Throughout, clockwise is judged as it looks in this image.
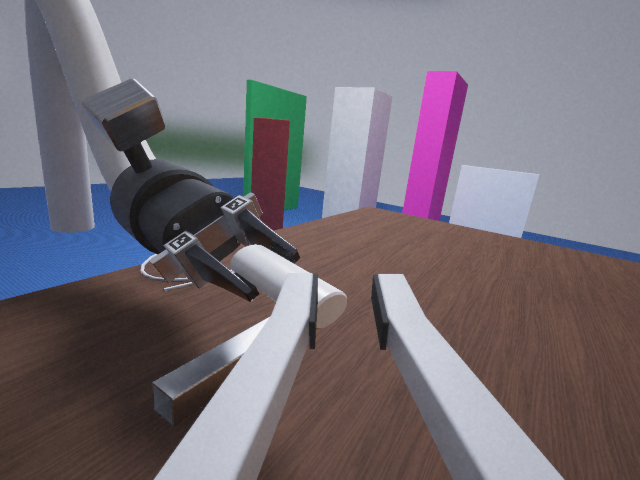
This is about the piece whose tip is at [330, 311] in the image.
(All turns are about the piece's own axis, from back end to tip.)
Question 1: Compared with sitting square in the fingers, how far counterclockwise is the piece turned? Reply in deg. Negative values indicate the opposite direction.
-30
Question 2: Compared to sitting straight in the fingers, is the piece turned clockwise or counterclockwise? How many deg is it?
clockwise, 30 deg
